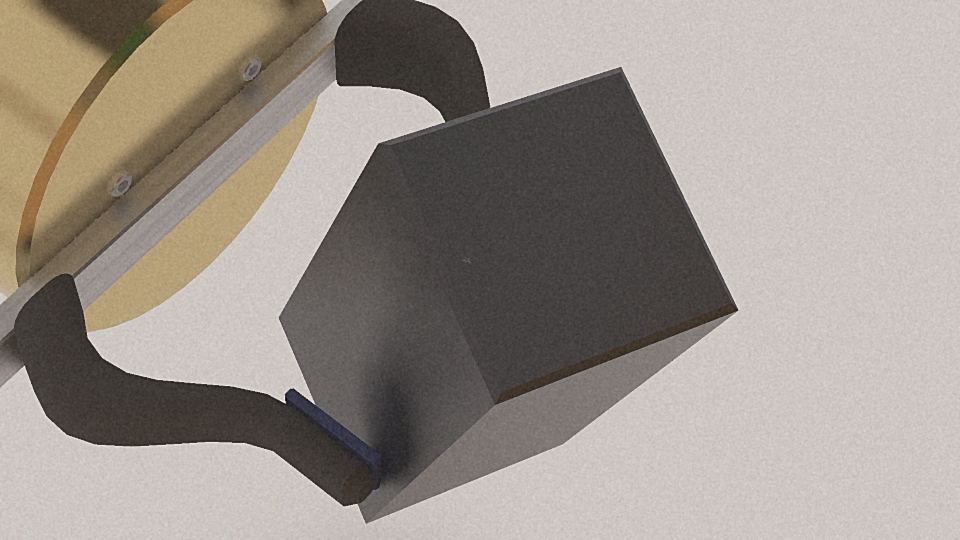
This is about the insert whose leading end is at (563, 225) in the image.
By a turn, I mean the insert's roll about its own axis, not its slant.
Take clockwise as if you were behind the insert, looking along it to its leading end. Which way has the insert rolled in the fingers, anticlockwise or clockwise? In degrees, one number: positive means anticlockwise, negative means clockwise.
25
